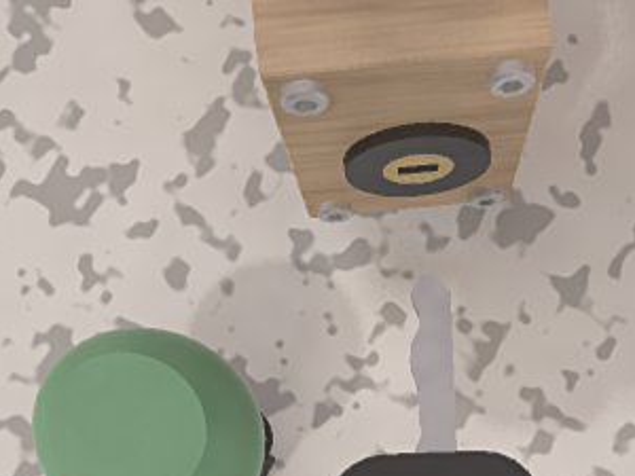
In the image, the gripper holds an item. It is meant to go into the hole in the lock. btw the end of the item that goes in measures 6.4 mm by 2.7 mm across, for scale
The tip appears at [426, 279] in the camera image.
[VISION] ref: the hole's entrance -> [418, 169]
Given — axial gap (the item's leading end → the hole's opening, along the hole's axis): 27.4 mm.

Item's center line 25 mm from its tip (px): [432, 445]
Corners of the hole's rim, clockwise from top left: [397, 167], [438, 163], [438, 171], [398, 174]
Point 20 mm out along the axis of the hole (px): [430, 283]
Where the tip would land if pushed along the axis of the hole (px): [406, 86]
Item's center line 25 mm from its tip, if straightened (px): [445, 457]

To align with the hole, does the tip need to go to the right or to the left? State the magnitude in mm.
Right, 0.5 mm

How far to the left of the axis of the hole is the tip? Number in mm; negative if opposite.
+0.5

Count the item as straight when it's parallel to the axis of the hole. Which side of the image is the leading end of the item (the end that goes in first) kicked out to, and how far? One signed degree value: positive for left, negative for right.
-4°

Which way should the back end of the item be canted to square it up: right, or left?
It should be canted right.

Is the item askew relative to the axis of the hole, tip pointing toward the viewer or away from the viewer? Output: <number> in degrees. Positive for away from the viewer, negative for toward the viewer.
+17

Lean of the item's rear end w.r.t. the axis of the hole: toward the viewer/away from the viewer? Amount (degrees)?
Toward, 17°

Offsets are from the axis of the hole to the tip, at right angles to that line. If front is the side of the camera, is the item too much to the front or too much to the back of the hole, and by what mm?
Too much to the front, 29.6 mm.

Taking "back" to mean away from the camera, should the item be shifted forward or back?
back
